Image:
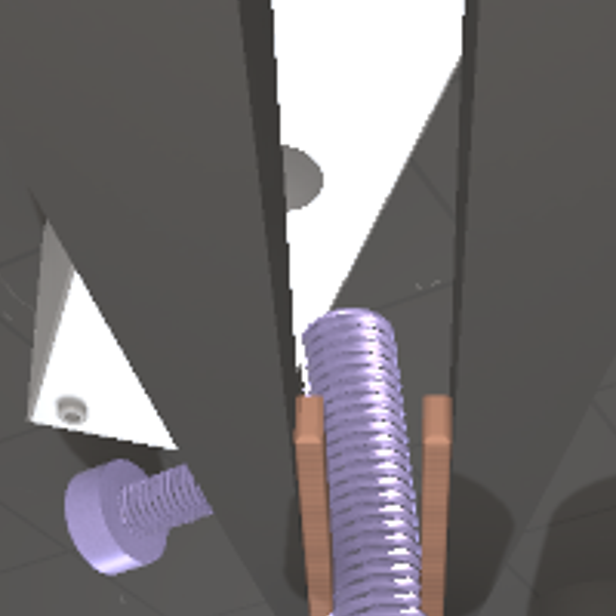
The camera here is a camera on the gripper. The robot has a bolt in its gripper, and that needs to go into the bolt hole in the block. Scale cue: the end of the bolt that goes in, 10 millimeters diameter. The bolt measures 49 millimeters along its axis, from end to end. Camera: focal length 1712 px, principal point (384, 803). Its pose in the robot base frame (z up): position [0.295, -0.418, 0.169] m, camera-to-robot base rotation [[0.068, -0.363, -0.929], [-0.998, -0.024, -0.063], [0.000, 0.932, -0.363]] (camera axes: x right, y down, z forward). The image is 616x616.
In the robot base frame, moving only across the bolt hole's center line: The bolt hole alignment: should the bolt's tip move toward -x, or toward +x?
-x
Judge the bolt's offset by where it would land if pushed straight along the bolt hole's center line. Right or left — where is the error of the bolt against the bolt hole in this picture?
Right
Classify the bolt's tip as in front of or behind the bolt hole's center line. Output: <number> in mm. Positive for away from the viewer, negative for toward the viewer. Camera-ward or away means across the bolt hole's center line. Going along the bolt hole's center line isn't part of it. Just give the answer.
-7
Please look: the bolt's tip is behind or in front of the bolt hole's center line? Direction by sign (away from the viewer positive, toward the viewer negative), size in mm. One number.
-7
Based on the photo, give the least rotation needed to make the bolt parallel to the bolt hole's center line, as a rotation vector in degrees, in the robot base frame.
[-6, -1, 0]
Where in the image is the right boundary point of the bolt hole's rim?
(324, 181)
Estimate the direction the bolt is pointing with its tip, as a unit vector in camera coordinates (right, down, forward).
[-0.10, -0.93, 0.37]
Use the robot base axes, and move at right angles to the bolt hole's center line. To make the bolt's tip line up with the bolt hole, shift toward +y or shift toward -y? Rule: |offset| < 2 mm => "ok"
+y
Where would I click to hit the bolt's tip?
(346, 335)
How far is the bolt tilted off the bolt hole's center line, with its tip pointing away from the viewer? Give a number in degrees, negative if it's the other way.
1
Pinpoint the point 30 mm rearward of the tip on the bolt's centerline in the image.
(374, 589)
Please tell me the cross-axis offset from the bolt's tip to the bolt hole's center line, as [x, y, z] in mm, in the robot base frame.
[-7.4, 8.0, 0.0]
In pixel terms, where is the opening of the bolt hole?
(274, 179)
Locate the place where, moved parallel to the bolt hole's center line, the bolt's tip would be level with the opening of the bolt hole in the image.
(348, 135)
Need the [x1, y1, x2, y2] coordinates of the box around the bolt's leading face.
[300, 306, 392, 364]
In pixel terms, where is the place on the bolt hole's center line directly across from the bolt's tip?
(268, 374)
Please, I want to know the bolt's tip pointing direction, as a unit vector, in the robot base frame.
[-0.01, 0.10, -1.00]
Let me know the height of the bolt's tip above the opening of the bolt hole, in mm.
26 mm
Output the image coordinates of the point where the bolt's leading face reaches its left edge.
(300, 338)
